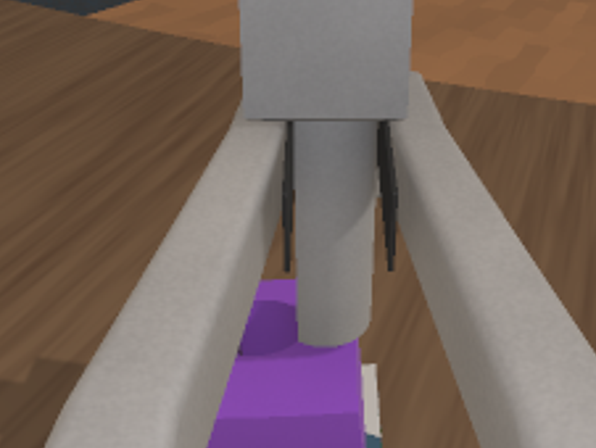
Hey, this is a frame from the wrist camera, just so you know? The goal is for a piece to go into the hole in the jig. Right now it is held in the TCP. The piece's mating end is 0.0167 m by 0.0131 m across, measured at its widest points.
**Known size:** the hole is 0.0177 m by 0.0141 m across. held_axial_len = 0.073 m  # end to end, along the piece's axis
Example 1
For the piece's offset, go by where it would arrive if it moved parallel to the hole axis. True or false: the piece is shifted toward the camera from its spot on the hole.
True
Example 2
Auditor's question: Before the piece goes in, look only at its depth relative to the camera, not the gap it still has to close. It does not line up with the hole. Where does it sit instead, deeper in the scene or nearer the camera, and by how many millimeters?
Nearer the camera, 3.0 mm
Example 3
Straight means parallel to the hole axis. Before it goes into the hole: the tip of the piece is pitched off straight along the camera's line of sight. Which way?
Away from the lens
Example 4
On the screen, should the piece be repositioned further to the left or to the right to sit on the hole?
It should be repositioned further to the left.
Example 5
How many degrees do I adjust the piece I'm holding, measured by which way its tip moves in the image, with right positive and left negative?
4°
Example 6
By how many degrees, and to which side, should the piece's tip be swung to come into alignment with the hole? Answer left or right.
4 degrees, right
